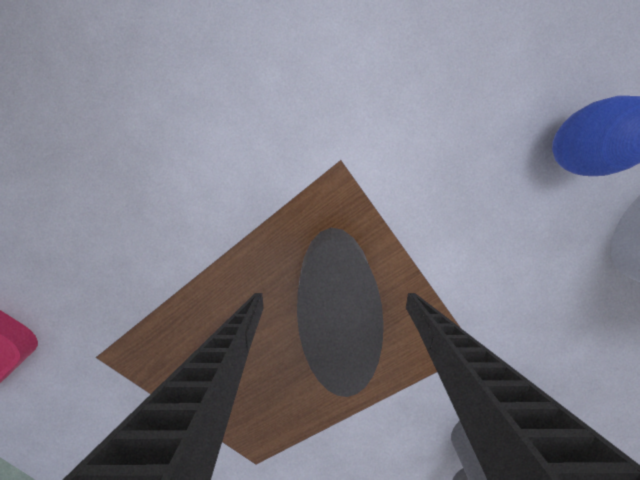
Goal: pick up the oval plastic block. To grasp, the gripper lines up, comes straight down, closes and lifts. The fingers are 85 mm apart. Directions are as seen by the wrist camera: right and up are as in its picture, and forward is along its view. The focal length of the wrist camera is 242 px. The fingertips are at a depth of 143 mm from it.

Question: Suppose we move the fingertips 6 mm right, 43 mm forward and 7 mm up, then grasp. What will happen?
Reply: It's held firmly, and lifts cleanly.

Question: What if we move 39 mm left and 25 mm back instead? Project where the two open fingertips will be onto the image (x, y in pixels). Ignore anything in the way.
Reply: (171, 313) and (346, 313)

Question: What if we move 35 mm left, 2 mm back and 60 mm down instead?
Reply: (202, 405) and (348, 404)

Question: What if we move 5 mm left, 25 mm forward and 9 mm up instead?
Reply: (264, 277) and (386, 277)

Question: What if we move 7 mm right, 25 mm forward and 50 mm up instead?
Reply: (281, 219) and (403, 219)
